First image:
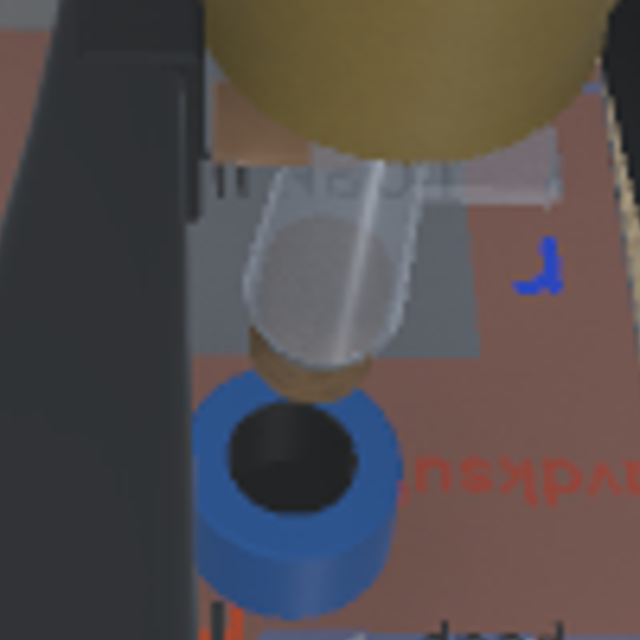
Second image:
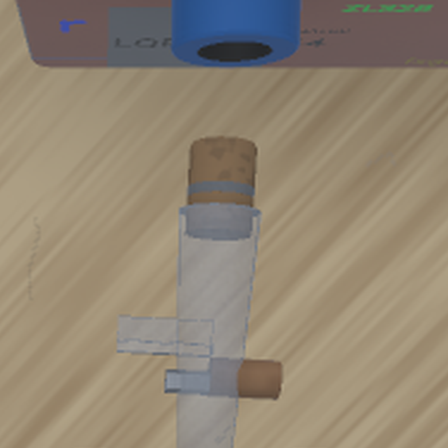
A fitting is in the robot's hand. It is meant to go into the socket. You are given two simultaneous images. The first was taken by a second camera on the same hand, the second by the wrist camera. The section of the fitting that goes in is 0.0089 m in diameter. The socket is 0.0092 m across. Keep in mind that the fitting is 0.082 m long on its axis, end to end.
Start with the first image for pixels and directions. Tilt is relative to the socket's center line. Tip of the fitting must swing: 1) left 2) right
2

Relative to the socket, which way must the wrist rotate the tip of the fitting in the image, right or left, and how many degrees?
Right, 4 degrees

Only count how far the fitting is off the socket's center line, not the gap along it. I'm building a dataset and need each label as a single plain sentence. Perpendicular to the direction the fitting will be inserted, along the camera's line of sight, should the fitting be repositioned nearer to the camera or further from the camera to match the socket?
It should be repositioned nearer to the camera.

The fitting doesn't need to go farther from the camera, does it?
No, it doesn't.

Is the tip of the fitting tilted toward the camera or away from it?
away
